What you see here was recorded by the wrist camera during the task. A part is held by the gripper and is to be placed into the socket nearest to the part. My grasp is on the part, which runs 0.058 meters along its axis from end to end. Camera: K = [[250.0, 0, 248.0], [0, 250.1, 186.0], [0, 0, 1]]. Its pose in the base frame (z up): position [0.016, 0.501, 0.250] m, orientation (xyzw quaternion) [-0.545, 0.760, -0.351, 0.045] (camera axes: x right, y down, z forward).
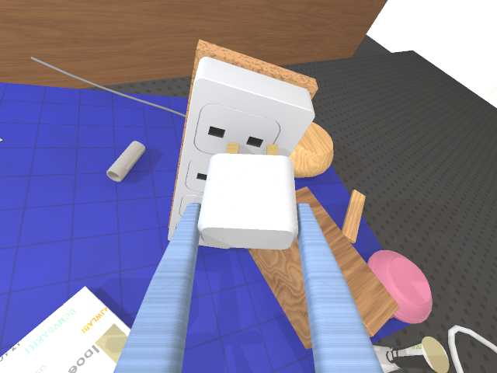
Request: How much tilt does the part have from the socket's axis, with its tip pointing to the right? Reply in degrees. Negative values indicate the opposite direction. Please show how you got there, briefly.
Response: Tip at (252, 145)
50 mm back along its center line: (248, 223)
If it were straight, that would be at (253, 222)
The difference has a component of 5.0 px to the left
At about 2.23 px/mm, that's 5.0 / 2.23 = 2.2 mm
Its rear end leans asin(2.2 / 50) = 3° that way, so its tip points to the right
Answer: 3
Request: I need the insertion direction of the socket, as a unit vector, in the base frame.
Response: [0.90, -0.43, 0.00]
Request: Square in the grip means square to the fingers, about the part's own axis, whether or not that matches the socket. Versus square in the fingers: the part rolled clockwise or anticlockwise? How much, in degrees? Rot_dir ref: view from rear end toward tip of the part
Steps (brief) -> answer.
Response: Across its tip, its midline runs from (227, 144) to (277, 146)
Square in the fingers, that would run from (227, 144) to (277, 146)
So it's rolled about 0°
Answer: 0°
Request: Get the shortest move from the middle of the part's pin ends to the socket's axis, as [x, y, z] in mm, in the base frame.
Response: [4.5, 9.5, 2.2]
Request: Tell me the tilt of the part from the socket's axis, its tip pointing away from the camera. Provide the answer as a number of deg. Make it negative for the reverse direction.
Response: -1
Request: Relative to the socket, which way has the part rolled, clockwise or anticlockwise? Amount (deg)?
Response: 18° anticlockwise
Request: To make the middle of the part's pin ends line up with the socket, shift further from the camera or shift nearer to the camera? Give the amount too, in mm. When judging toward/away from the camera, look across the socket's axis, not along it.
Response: 5.1 mm nearer
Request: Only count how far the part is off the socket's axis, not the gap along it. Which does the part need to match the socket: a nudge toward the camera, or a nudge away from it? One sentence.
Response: It needs a nudge toward the camera.
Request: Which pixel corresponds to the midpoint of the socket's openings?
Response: (236, 137)
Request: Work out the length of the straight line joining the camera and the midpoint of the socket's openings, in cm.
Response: 14.1 cm
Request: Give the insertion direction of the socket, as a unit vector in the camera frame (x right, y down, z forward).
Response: [0.00, -0.79, 0.61]
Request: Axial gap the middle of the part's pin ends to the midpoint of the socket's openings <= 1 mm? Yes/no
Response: yes
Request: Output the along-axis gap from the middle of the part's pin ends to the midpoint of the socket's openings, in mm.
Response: 0.8
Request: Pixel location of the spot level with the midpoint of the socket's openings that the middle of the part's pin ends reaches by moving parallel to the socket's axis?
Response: (252, 144)
